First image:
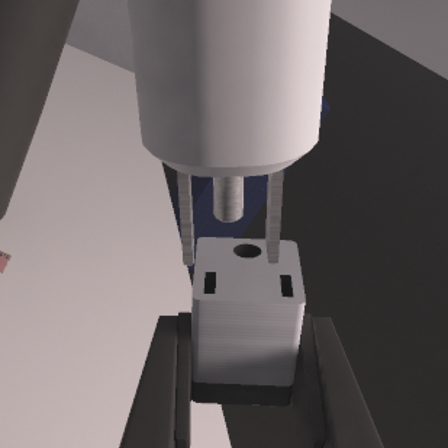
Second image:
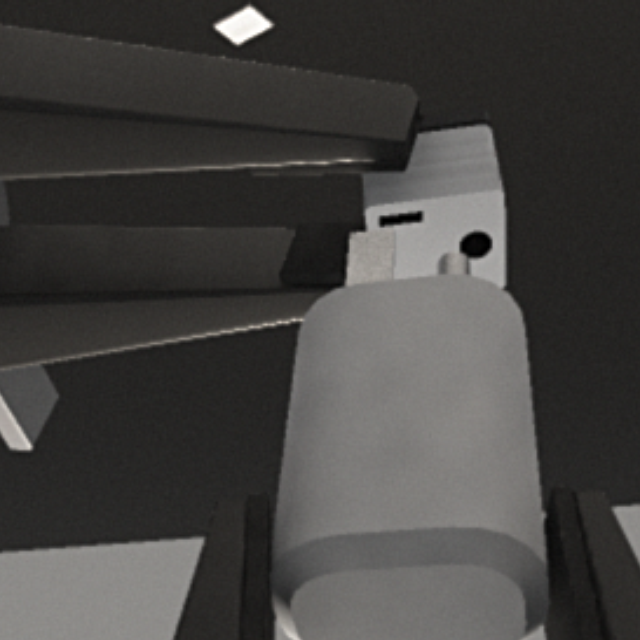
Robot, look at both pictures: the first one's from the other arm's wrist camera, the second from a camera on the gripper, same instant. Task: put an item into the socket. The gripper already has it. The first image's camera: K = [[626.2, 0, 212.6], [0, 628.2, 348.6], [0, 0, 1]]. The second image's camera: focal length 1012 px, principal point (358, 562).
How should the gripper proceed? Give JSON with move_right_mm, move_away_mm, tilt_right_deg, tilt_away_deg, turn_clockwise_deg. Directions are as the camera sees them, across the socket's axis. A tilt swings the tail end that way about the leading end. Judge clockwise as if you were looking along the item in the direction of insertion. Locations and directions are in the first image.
{"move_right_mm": 3.4, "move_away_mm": 4.1, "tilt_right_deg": 3, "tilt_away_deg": 4, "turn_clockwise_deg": 2}
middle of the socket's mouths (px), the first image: (247, 268)
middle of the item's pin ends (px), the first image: (229, 235)
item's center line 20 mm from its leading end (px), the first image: (228, 110)
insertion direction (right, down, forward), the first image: [-0.03, 0.78, 0.62]
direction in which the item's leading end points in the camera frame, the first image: [0.02, 0.74, 0.68]
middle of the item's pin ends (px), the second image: (413, 267)
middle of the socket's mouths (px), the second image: (437, 250)
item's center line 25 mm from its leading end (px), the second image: (411, 380)
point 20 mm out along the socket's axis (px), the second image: (448, 336)
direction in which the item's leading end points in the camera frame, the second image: [0.04, -0.78, 0.63]
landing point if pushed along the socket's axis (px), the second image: (410, 234)
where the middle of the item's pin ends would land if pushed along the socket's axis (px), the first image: (227, 279)

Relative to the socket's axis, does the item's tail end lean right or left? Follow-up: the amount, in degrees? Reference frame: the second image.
4° left

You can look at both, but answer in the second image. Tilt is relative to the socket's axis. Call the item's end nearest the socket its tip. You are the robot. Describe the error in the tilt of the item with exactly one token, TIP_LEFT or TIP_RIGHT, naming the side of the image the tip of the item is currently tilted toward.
TIP_RIGHT

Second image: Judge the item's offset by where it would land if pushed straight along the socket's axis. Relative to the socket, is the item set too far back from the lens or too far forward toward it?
Too far forward toward the lens, 3.6 mm.

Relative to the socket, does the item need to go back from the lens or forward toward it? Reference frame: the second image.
Back from the lens, 3.6 mm.
